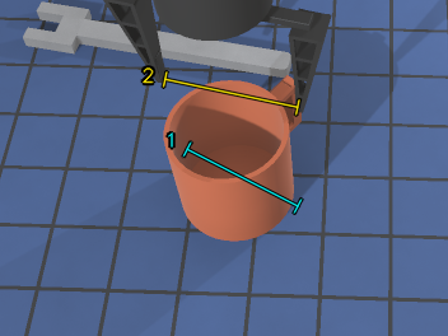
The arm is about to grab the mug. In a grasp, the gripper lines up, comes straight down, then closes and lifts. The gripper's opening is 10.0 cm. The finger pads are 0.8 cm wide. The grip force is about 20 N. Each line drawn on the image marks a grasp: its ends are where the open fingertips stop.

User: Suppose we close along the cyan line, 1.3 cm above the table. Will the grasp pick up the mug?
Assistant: Yes.
